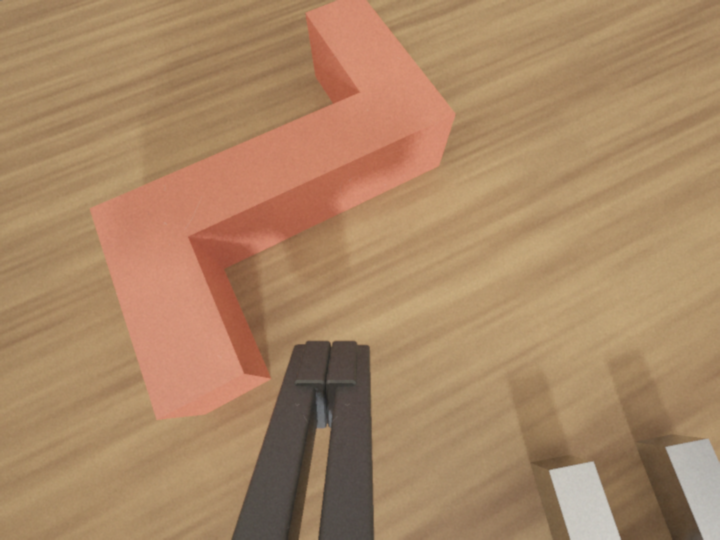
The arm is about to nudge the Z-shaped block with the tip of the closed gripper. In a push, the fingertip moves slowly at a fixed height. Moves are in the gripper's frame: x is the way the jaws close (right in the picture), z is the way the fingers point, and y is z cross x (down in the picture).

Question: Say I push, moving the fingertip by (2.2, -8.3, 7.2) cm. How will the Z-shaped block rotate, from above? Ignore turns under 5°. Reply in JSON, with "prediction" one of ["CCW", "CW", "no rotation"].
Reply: {"prediction": "CCW"}

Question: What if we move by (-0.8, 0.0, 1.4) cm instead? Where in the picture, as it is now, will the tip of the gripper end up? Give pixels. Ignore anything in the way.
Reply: (310, 337)

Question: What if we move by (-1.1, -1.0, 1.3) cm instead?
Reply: (300, 310)

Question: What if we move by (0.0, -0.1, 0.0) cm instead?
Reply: (332, 359)
